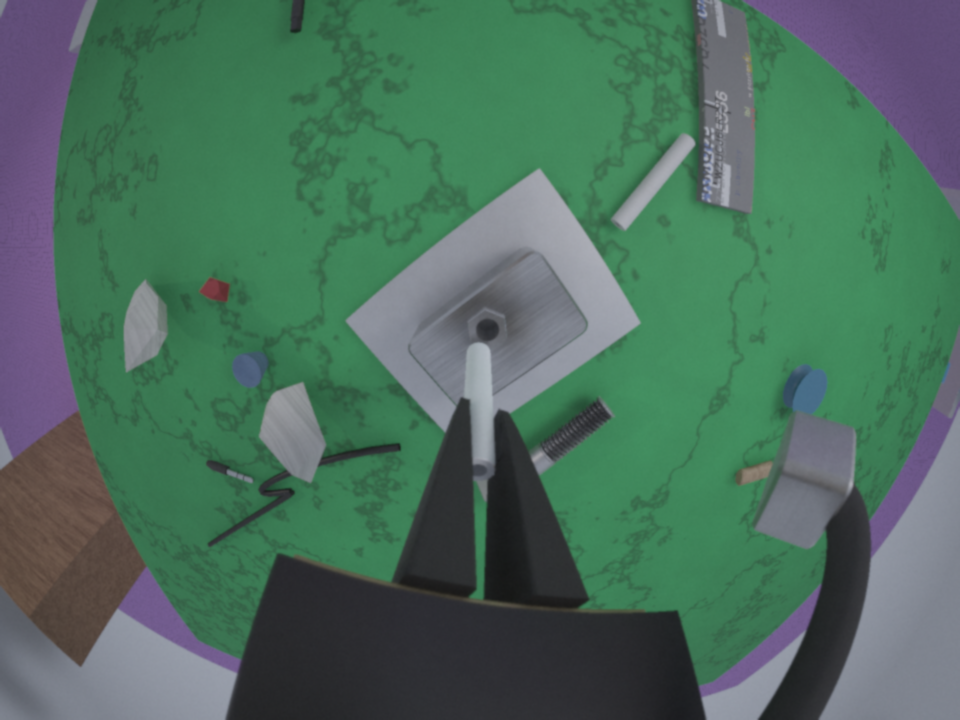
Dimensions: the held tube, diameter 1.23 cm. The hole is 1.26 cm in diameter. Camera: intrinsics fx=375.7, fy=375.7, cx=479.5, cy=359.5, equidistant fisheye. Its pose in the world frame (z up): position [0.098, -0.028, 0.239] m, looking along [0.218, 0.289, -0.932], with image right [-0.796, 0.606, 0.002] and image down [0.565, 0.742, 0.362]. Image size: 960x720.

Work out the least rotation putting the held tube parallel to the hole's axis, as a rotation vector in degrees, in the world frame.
[8, -6, 0]
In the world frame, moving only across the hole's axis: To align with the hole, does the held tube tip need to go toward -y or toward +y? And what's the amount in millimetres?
-y, 6 mm
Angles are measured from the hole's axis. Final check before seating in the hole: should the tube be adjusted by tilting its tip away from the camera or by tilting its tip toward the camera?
It should be adjusted by tilting its tip 10° away from the camera.
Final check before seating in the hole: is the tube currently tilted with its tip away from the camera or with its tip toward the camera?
It is tilted with its tip 10° toward the camera.
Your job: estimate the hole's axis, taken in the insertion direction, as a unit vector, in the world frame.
[0.00, 0.00, -1.00]
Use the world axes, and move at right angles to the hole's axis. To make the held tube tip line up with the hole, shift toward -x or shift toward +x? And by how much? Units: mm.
-x, 10 mm
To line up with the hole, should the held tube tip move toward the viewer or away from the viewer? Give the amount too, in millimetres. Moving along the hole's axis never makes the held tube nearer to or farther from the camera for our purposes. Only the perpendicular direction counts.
toward, 11 mm
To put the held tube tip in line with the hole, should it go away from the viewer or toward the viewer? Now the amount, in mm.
toward, 11 mm
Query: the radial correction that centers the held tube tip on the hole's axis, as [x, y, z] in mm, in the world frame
[-10.3, -5.7, 0.0]
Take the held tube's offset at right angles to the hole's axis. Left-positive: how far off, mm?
5 mm
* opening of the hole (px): [487, 330]
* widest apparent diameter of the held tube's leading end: 23 px
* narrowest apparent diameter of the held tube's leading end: 20 px
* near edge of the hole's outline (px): [487, 318]
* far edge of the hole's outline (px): [487, 341]
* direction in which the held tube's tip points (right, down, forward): [0.00, -0.51, 0.86]
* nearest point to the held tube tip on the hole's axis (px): [487, 333]
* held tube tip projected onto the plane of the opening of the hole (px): [478, 349]
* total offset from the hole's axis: 12 mm
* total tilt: 10 degrees
